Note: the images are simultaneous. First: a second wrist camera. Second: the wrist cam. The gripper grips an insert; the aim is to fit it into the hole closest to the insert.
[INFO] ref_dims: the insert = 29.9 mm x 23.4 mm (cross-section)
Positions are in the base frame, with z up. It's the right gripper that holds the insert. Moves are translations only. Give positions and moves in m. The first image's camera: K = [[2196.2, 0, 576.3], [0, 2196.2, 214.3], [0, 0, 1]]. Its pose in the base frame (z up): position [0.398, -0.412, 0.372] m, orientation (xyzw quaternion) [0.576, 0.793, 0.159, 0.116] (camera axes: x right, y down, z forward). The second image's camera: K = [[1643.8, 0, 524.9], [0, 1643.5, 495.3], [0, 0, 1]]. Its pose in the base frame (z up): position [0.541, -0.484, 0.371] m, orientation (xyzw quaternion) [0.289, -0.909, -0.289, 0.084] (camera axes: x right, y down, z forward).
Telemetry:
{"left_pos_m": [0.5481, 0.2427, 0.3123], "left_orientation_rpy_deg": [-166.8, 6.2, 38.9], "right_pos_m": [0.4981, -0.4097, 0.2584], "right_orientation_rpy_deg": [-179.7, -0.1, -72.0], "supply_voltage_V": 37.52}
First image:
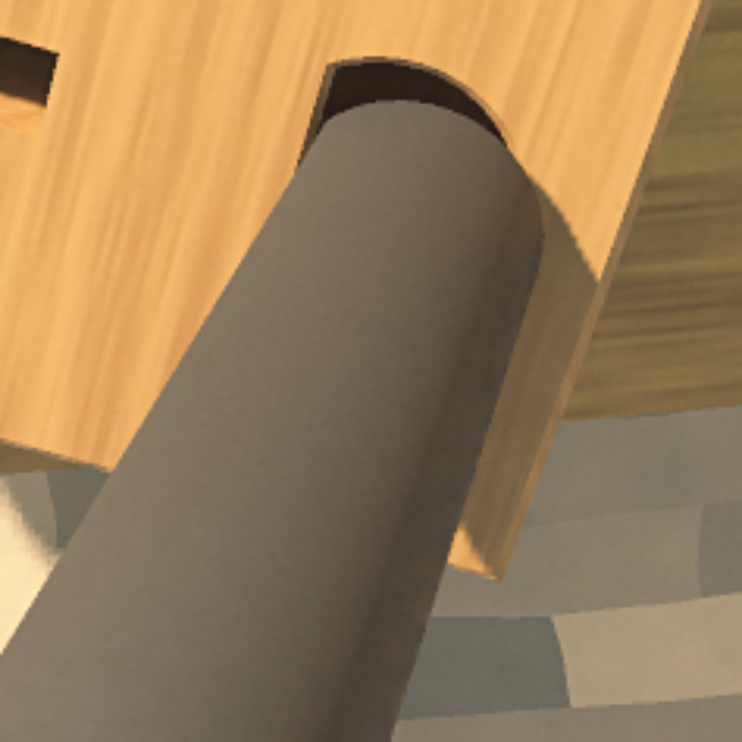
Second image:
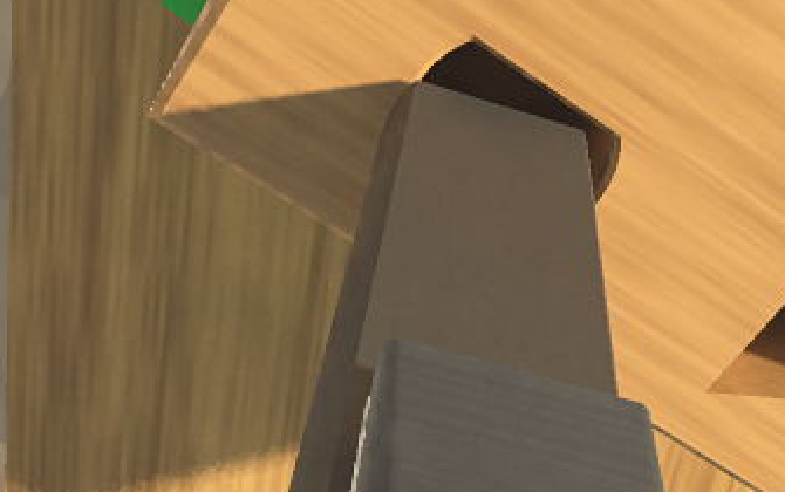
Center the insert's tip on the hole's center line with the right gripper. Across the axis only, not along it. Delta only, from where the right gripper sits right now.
[-0.0017, -0.0039, 0.0000]
